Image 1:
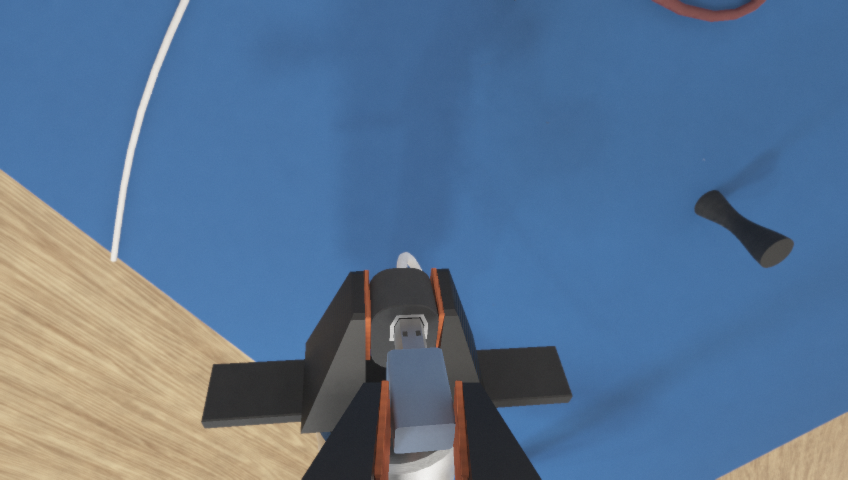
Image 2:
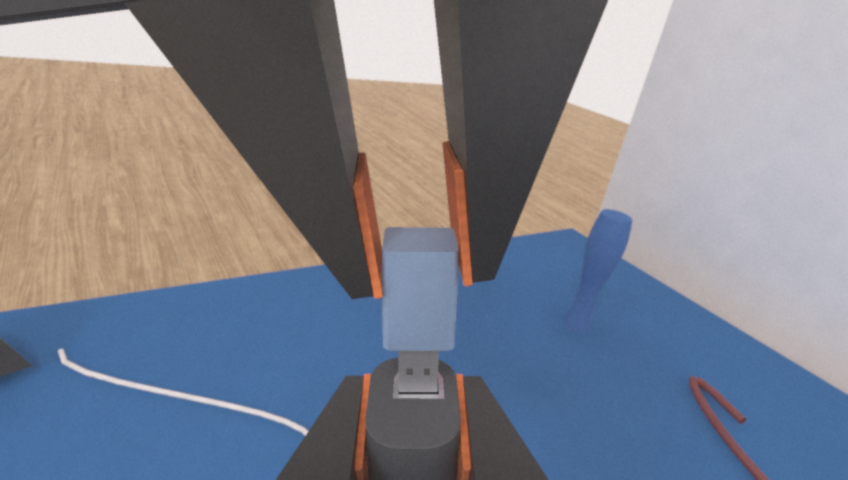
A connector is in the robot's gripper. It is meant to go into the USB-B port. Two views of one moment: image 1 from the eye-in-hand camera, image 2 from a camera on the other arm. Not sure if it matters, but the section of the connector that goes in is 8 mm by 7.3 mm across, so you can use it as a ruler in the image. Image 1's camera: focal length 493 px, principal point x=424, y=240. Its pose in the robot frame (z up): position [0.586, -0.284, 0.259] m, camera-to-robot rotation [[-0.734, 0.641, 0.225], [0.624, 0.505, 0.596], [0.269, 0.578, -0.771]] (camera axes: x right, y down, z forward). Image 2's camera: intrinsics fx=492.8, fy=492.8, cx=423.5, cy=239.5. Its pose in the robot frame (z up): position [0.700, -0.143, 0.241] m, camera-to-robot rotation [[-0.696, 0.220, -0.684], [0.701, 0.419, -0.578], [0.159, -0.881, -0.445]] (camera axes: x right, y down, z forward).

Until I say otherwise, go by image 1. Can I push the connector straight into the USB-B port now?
Yes. It's lined up and straight, so guide it straight in.
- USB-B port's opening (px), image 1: x=409, y=327
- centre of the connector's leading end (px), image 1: x=408, y=327
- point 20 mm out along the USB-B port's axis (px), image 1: x=417, y=386
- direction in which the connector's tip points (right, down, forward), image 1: [-0.13, -0.58, 0.80]
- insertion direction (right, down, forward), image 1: [-0.13, -0.58, 0.80]
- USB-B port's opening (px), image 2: x=418, y=381
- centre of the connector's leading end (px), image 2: x=417, y=380
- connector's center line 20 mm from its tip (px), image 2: x=419, y=302
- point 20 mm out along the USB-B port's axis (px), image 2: x=419, y=303
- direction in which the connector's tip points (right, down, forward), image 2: [-0.02, 0.89, 0.45]
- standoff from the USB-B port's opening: 0 mm
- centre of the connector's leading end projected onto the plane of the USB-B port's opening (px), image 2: x=417, y=381
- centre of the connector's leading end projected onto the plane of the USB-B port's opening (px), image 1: x=408, y=327
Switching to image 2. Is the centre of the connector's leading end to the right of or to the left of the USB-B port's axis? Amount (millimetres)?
0 mm
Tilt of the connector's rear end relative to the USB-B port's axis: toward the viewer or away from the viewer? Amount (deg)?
0°
